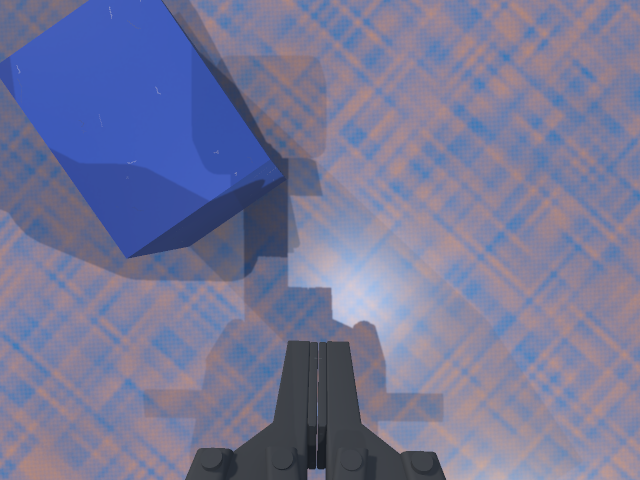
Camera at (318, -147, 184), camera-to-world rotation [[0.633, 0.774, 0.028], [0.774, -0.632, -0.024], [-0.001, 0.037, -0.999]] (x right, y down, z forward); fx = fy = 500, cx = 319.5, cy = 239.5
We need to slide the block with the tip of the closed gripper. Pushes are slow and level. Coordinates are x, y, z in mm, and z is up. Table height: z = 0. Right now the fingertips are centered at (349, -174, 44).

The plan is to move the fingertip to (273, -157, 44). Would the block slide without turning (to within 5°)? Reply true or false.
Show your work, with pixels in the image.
The push goes from (318, 365) to (193, 117).
In the image, it goes mostly up.
The center of mass is at (168, 134). Projected to the push's height, it's at (153, 126).
The push's line passes right of the center of mass.
Pushing up, right of the center of mass, turns it counterclockwise.
Answer: false
